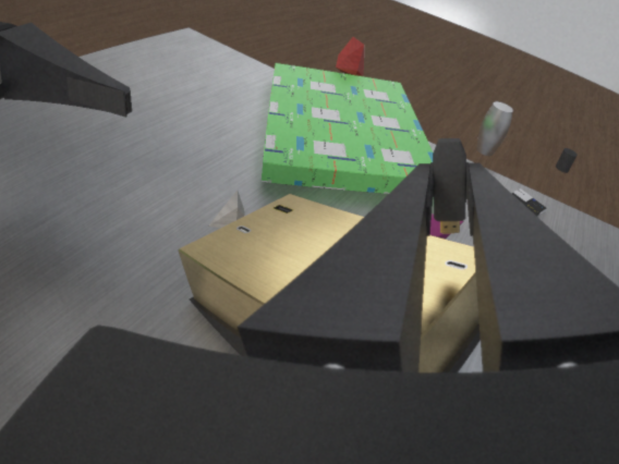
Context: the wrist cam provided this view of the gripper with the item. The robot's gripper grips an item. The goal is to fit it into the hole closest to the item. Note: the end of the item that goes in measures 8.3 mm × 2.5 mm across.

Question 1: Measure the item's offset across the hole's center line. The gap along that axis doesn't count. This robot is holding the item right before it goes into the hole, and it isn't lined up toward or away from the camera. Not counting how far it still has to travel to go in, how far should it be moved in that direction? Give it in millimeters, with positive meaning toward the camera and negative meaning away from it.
+4.1 mm
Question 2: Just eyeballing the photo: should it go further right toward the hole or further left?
It should go further right.
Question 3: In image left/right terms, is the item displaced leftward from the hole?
Yes
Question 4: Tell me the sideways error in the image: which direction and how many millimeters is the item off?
Left, 2.4 mm
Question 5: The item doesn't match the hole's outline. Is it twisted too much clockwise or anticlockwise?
anticlockwise
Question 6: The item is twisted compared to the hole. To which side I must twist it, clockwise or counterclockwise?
Clockwise
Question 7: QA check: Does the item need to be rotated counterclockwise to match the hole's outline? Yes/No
No
